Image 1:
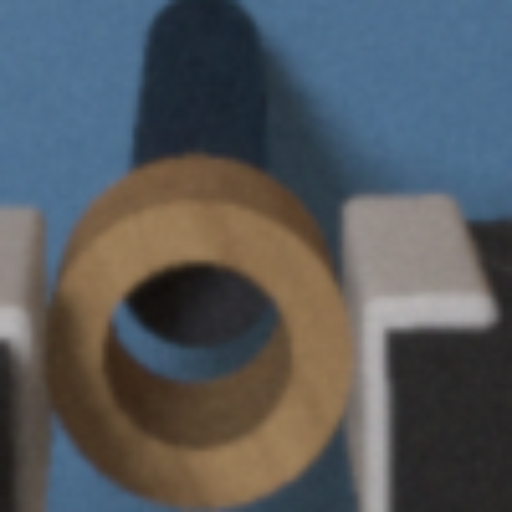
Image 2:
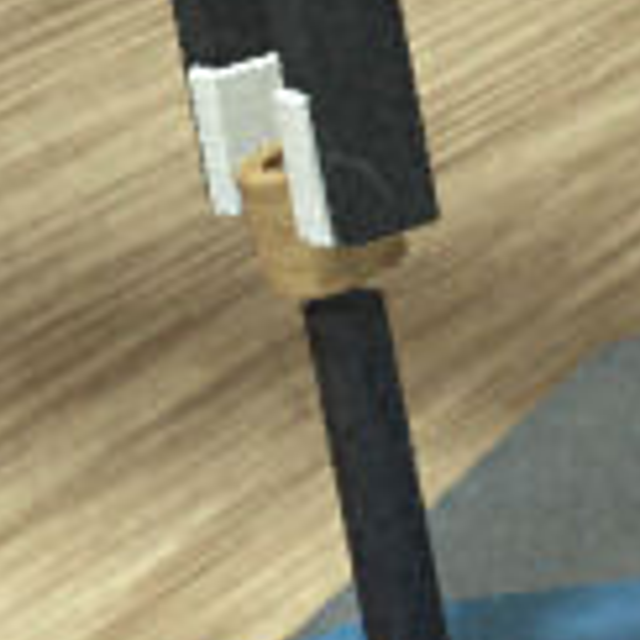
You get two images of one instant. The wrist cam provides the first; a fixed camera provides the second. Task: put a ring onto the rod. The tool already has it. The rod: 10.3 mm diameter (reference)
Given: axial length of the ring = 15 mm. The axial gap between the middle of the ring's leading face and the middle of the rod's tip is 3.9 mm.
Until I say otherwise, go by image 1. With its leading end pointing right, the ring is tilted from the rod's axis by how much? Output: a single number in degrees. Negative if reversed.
-1
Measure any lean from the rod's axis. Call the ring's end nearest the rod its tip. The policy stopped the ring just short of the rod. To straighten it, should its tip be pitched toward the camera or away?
Its tip should be pitched toward the camera.
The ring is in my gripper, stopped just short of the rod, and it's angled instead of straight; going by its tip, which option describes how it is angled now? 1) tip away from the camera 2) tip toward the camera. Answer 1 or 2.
1
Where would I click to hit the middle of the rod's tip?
(196, 272)
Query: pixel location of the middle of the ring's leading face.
(196, 296)
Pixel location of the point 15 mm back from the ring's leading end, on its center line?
(197, 354)
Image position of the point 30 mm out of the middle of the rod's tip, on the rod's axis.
(190, 453)
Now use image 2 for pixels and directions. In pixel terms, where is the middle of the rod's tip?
(343, 301)
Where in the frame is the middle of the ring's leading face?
(339, 270)
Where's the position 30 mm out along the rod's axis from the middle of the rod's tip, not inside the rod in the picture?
(298, 64)
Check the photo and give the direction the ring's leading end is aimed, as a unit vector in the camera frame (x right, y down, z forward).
[0.29, 0.95, 0.16]
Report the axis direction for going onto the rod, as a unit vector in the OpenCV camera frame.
[0.18, 0.97, 0.13]
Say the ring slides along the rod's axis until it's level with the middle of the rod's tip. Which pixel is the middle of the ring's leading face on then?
(345, 300)
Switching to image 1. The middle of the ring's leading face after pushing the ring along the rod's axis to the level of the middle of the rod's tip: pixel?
(196, 276)
